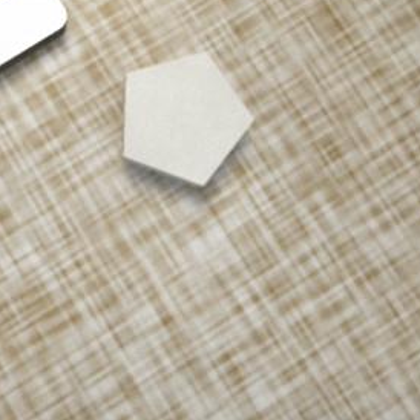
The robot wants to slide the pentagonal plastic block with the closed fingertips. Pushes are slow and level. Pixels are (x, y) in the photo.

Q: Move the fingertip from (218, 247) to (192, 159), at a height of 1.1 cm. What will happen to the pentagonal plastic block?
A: It slides along with almost no turn.
